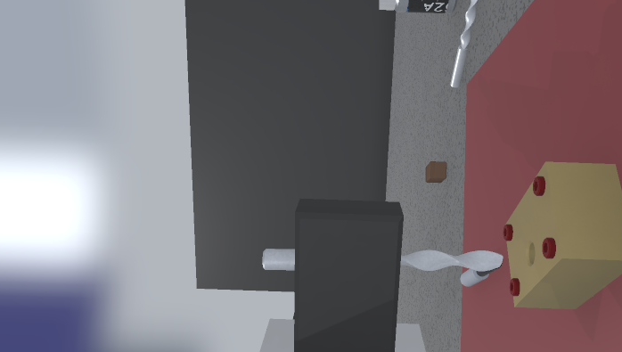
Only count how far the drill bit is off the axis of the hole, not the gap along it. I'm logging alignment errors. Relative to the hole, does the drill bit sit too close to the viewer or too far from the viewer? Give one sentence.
It sits too close to the viewer.
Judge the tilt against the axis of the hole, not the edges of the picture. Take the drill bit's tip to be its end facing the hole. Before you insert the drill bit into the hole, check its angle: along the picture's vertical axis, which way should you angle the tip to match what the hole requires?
Down
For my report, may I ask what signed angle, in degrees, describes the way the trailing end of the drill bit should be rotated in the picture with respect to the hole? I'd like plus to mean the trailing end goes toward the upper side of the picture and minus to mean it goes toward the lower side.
+2°
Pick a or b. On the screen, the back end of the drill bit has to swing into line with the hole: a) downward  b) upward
b
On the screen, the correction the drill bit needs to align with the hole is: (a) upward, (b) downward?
(a) upward
